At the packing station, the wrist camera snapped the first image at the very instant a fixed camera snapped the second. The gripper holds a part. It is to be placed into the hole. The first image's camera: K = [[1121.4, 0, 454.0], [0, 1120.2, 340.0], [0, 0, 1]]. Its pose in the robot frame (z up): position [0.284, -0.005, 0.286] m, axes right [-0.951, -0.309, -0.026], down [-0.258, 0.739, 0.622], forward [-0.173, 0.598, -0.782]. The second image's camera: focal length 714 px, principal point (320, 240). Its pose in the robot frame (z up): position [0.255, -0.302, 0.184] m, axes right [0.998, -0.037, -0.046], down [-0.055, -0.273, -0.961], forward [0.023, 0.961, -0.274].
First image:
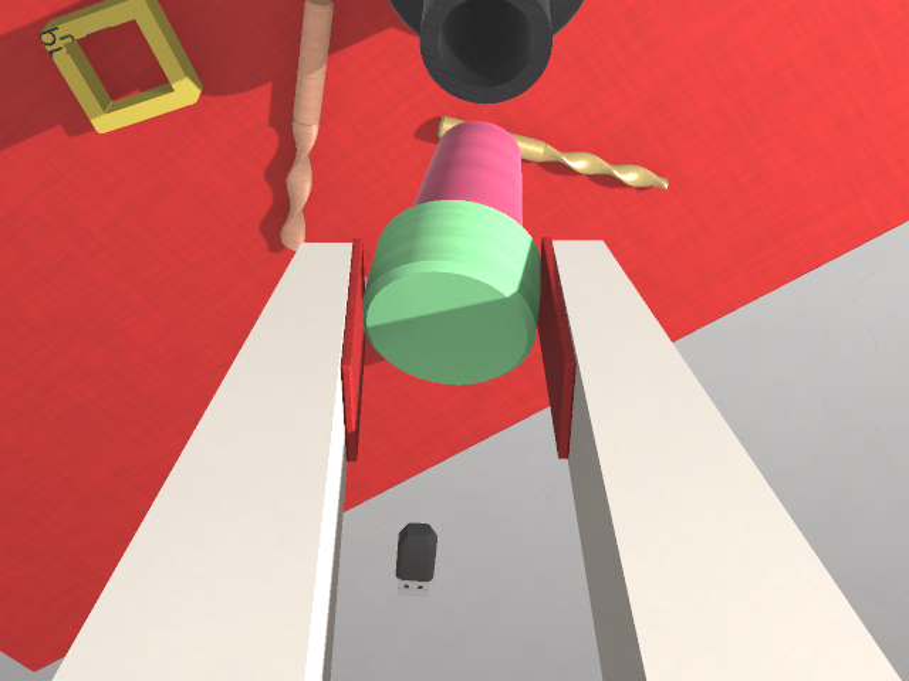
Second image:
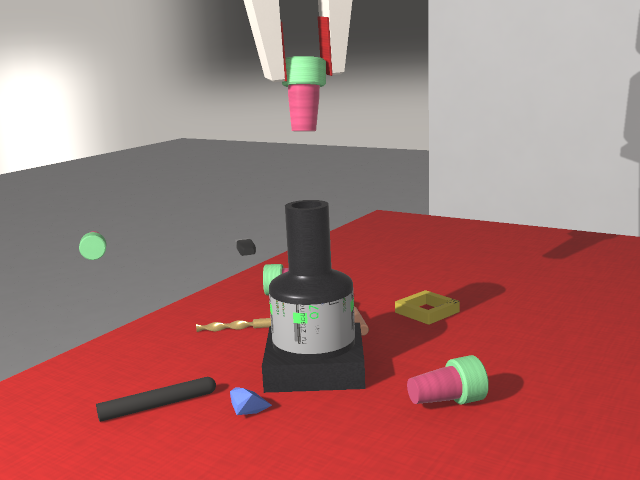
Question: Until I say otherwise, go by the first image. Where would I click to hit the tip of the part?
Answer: (479, 156)
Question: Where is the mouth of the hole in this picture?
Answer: (485, 43)
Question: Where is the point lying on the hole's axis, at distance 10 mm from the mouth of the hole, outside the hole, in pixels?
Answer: (485, 67)
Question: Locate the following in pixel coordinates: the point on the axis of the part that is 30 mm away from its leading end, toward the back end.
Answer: (453, 294)
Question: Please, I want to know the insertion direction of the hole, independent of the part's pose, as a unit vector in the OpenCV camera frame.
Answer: [0.03, -0.62, 0.78]
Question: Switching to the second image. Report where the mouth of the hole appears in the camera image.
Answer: (306, 204)
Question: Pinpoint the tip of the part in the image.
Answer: (303, 130)
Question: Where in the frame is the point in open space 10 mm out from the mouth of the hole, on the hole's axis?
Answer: (305, 186)
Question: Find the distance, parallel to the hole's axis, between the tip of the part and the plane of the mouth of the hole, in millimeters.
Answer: 39.5 mm
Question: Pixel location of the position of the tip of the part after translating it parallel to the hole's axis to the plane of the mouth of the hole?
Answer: (307, 204)
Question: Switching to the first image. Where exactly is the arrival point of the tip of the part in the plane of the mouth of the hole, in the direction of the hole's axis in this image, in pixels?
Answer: (481, 47)
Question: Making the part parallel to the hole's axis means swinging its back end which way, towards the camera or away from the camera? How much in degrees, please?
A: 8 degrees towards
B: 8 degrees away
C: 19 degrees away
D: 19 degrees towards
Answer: A
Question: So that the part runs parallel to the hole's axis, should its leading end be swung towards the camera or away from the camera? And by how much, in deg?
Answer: away, 8 degrees
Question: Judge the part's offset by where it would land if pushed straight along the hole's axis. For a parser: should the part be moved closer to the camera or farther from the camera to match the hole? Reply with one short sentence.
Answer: It should be moved closer to the camera.
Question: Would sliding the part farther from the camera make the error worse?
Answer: Yes
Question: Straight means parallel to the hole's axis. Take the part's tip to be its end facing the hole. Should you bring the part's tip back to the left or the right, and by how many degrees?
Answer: The left, 6°
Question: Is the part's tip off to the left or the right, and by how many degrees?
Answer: The right, 6°
